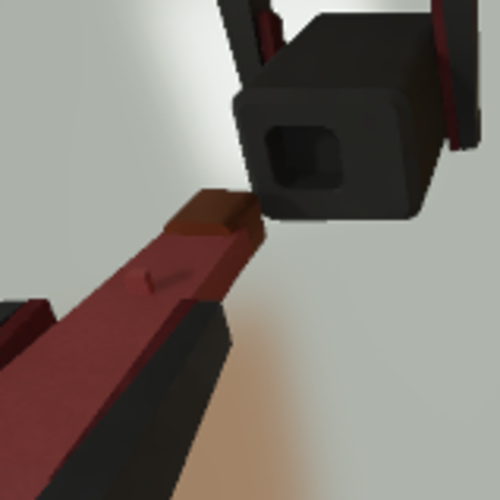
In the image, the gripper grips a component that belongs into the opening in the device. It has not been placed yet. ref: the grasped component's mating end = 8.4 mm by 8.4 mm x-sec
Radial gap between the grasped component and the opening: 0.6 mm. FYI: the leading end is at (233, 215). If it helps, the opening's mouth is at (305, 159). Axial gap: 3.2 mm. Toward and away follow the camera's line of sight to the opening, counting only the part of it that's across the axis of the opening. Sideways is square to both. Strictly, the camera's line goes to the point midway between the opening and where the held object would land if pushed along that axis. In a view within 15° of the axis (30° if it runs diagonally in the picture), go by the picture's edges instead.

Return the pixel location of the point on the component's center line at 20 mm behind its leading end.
(154, 305)

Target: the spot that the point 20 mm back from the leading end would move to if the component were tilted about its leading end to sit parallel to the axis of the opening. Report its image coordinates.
(164, 305)

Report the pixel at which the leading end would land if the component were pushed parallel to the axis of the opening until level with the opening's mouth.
(242, 203)

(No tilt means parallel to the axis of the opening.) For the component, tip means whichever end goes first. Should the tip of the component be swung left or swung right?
It should be swung left.

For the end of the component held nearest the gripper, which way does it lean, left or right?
left

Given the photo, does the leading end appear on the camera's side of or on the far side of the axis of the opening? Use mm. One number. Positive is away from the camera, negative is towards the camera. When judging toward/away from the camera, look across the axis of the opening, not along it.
12
